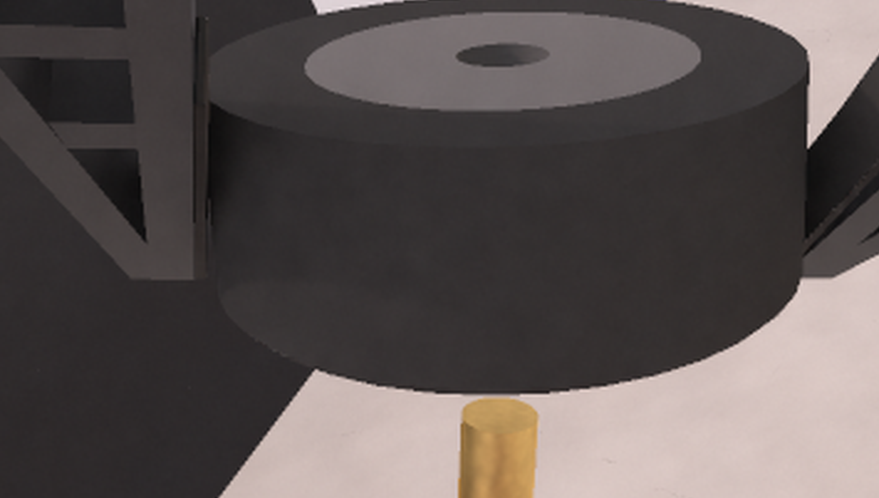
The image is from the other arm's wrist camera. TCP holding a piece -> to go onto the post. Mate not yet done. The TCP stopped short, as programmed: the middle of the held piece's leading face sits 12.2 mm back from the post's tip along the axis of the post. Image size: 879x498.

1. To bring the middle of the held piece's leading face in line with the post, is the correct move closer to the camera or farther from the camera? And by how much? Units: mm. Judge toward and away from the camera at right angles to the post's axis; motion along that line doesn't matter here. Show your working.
Leading end at (509, 265), post at (500, 414)
Gap along the axis ≈ 12.2 mm
Pushed straight on, it lands at (501, 414)
Its miss has a component of 0.1 px farther from the camera
Scale that way ≈ 6.15 px/mm
Offset = 0.1 / 6.15 = 0.0 mm
Answer: 0.0 mm
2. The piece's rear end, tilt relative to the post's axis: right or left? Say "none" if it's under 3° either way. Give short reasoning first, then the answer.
Leading end at (509, 265)
10 mm back along its center line: (505, 136)
If it were straight, that would be at (516, 135)
The difference has a component of 10.9 px left
At about 13.9 px/mm, that's 10.9 / 13.9 = 0.8 mm
Its rear end leans asin(0.8 / 10) = 5° that way, so its leading end points right
Answer: Left
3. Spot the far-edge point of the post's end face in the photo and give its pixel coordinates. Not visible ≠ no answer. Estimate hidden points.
(501, 397)
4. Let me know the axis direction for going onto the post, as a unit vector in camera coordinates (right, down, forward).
[-0.05, 0.96, 0.28]
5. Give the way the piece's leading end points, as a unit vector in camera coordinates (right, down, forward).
[0.03, 0.96, 0.29]
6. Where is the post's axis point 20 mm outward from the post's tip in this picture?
(513, 165)
